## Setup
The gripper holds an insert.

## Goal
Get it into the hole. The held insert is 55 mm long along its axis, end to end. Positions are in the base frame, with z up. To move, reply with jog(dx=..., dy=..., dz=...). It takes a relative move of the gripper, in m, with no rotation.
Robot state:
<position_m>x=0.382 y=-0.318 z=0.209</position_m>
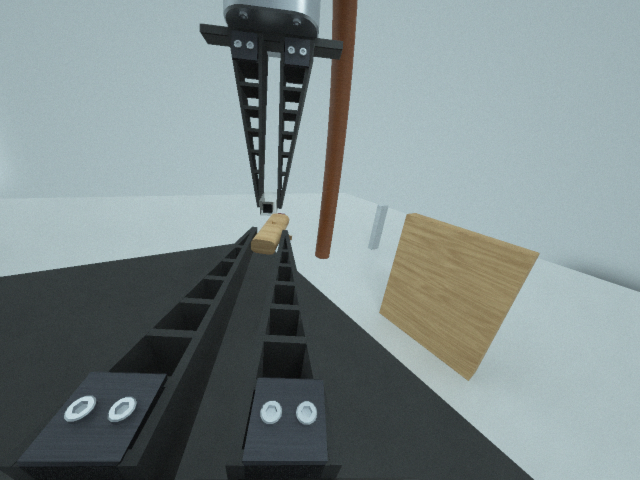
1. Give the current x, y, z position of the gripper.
x=0.382 y=-0.318 z=0.209
